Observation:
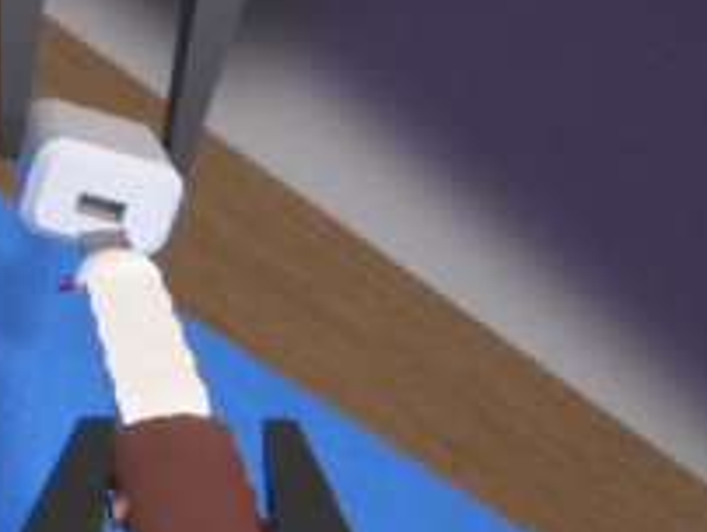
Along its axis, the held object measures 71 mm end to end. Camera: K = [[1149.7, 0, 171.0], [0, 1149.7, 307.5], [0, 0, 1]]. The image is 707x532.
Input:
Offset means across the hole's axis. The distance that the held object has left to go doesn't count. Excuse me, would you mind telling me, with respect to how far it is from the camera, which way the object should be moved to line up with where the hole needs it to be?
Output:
Farther from the camera

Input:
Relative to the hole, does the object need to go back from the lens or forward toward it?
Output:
Back from the lens, 1 mm.

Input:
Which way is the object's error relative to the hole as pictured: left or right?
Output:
Left

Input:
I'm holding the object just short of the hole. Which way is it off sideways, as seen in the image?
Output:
Left.

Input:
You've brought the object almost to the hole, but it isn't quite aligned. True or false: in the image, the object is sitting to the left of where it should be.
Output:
True

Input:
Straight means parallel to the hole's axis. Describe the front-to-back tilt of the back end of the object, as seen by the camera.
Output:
Leaning away from the camera

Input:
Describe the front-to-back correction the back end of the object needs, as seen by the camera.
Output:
Leaning toward the camera

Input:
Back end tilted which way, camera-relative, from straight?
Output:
Away from the camera.

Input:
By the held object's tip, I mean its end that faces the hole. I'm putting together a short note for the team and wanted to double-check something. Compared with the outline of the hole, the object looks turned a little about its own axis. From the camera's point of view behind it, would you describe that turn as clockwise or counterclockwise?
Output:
Counterclockwise

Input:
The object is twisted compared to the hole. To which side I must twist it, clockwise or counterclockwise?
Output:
Clockwise
